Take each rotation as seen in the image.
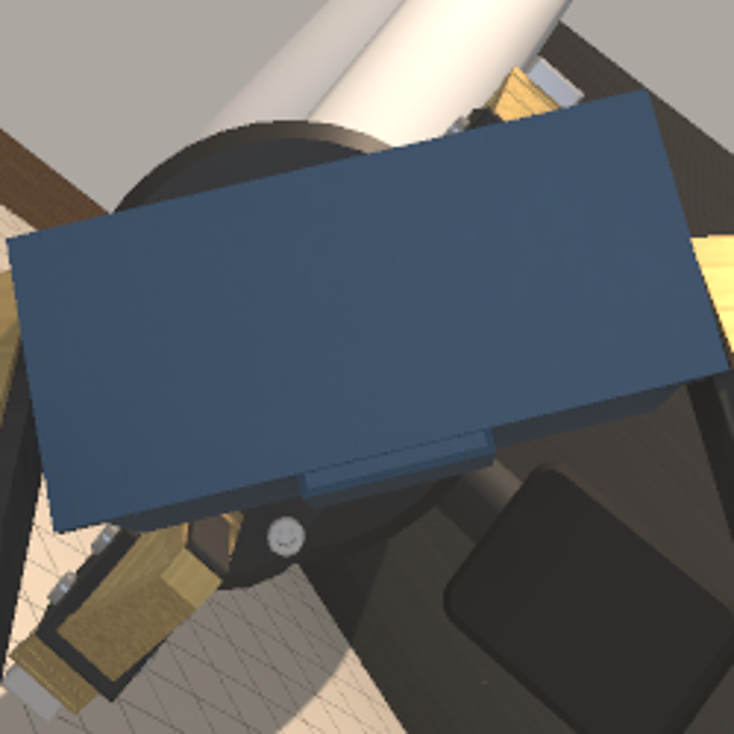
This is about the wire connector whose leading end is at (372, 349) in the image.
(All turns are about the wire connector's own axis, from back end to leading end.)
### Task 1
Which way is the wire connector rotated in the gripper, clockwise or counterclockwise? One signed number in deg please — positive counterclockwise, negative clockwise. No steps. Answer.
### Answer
10
